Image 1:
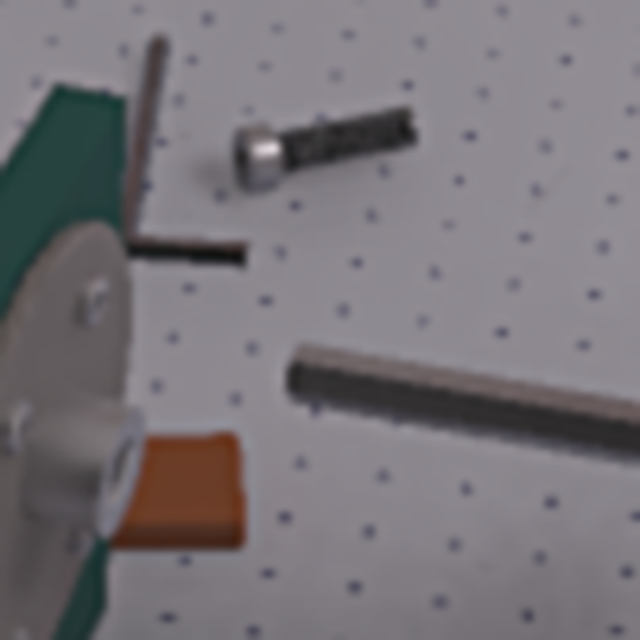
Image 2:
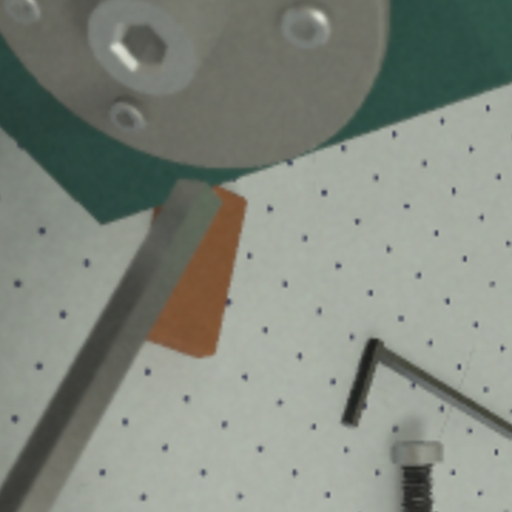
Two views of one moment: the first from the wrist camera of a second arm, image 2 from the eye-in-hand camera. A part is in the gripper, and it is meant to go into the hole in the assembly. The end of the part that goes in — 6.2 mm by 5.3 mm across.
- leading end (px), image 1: (292, 372)
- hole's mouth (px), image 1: (121, 472)
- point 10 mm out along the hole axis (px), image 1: (216, 496)
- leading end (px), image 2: (197, 196)
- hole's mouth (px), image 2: (140, 48)
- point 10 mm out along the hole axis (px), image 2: (97, 115)
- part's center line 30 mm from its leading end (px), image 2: (71, 416)
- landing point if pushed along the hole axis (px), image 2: (254, 104)
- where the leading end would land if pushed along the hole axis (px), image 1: (166, 342)

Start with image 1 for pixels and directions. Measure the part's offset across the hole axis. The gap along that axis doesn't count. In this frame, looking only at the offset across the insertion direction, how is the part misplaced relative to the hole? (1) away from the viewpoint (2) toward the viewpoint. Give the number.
1

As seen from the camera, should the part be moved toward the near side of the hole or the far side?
near

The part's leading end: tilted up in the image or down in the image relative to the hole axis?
down

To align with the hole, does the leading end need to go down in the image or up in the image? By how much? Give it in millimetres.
down, 13.7 mm

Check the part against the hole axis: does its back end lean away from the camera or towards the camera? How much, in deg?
towards, 3.8 deg

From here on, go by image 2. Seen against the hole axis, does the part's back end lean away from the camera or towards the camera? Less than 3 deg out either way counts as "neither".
towards

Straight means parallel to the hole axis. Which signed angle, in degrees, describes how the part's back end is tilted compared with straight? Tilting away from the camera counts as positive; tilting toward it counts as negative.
-4.7°
